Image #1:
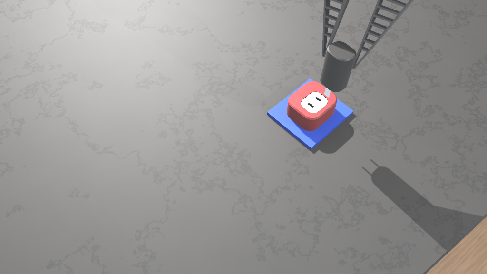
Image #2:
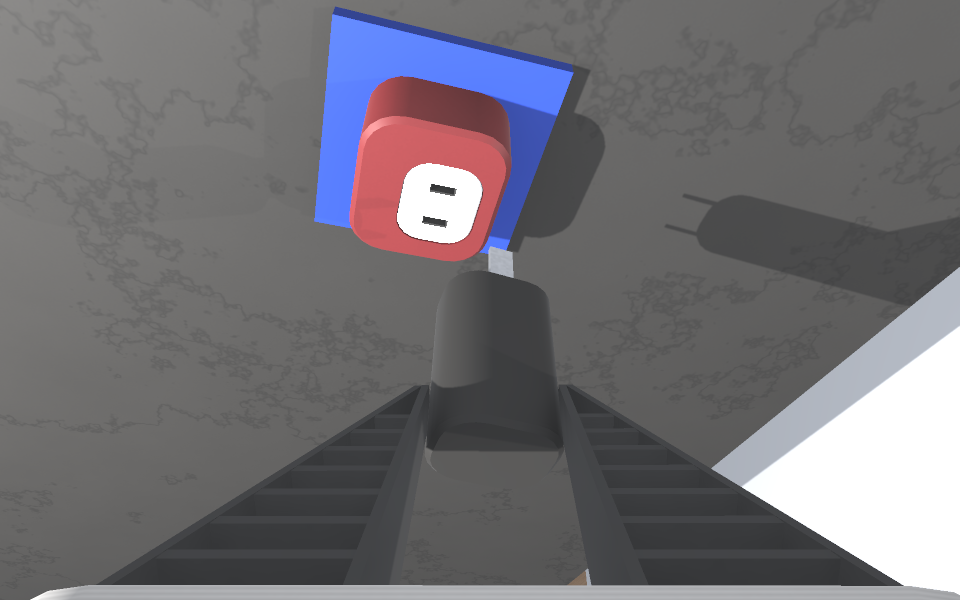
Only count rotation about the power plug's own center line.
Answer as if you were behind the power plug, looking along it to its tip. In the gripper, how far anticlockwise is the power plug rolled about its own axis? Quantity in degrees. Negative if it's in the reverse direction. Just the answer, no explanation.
-19.9
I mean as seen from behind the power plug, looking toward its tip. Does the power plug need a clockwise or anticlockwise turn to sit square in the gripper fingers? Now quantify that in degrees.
anticlockwise, 19.9°
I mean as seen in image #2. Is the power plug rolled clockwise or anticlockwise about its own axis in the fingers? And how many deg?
clockwise, 19.9°
